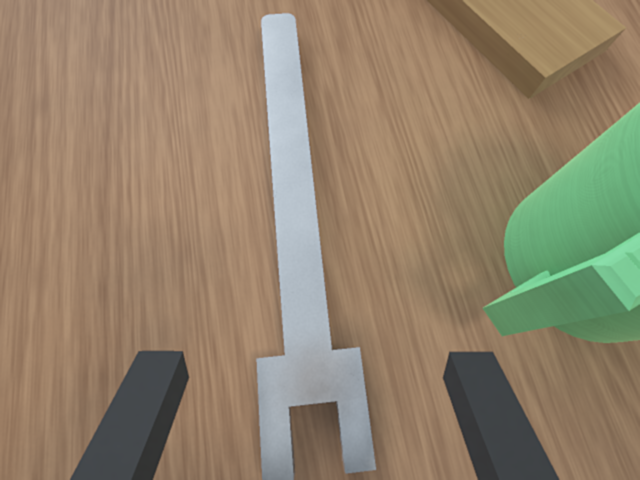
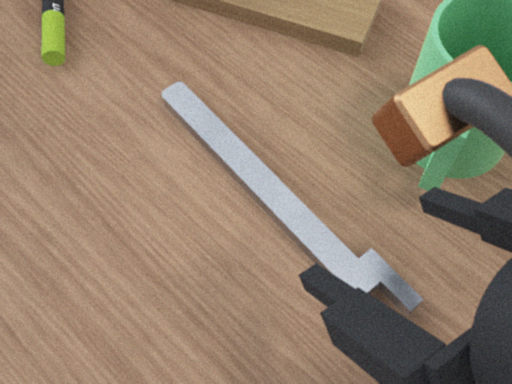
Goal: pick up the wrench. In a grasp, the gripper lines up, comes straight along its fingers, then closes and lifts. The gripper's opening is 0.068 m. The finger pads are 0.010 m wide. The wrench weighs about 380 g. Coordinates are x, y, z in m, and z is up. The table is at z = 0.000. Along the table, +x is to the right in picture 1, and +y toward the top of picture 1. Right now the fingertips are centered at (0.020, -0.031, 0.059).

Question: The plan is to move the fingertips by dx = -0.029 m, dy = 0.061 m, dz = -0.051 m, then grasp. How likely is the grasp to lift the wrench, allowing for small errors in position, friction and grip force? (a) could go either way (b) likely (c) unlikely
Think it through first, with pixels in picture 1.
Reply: Open fingertips: (175, 220) and (328, 221)
Their height above the table: 0.008 m
Way in: clear.
The fingers overlap it by 0.010 m from their tips.
Width at the pads: 0.017 m
Once gripped, the pads press on it head-on.
Weight: about 380 g
Center of mass: (296, 221)
The pads can hold that.
Answer: b

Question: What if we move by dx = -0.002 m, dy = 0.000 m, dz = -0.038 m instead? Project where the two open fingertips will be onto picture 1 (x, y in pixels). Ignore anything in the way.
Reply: (216, 364) and (406, 365)

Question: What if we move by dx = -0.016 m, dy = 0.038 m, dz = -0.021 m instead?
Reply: (171, 247) and (367, 248)
